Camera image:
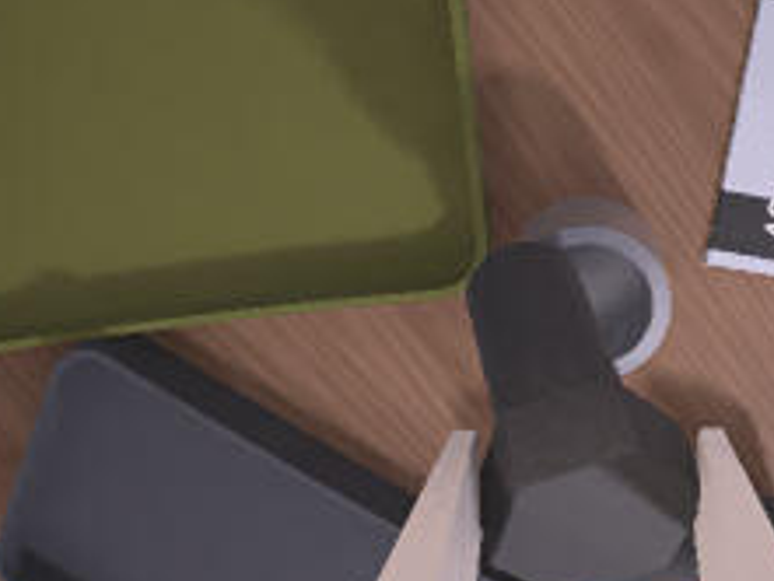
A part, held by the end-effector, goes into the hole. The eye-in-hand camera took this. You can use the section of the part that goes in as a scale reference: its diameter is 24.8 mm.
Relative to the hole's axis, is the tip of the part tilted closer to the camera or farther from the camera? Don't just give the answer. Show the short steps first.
Tip at [521, 284]
50 mm back along its center line: [574, 450]
If it were straight, that would be at [504, 387]
The difference has a component of 67.1 px farther from the camera
At about 5.16 px/mm, that's 67.1 / 5.16 = 13.0 mm
Its back end leans asin(13.0 / 50) = 15° that way, so its tip points closer to the camera
Answer: Closer
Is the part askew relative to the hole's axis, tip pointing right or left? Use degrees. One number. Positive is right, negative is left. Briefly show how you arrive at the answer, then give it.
Tip at [521, 284]
50 mm back along its center line: [574, 450]
If it were straight, that would be at [504, 387]
The difference has a component of 74.1 px right
At about 5.86 px/mm, that's 74.1 / 5.86 = 12.6 mm
Its back end leans asin(12.6 / 50) = 15° that way, so its tip points left
Answer: -15
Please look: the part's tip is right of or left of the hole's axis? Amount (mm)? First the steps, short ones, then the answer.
Tip at [521, 284], hole at [587, 306]
Gap along the axis ≈ 5.7 mm
Pushed straight in, it lands at [523, 275]
Its miss has a component of 66.1 px left
Scale that way ≈ 4.53 px/mm
Offset = 66.1 / 4.53 = 14.6 mm
Answer: 14.6 mm left
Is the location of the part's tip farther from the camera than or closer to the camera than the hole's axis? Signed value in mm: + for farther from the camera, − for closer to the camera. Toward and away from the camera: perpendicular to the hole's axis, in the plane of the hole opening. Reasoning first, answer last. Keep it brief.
Tip at [521, 284], hole at [587, 306]
Gap along the axis ≈ 5.7 mm
Pushed straight in, it lands at [523, 275]
Its miss has a component of 26.1 px closer to the camera
Scale that way ≈ 4.22 px/mm
Offset = 26.1 / 4.22 = 6.2 mm
Answer: -6.2
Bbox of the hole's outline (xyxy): [520, 243, 653, 366]
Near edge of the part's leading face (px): [527, 244]
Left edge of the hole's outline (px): [520, 301]
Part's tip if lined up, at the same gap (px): [587, 316]
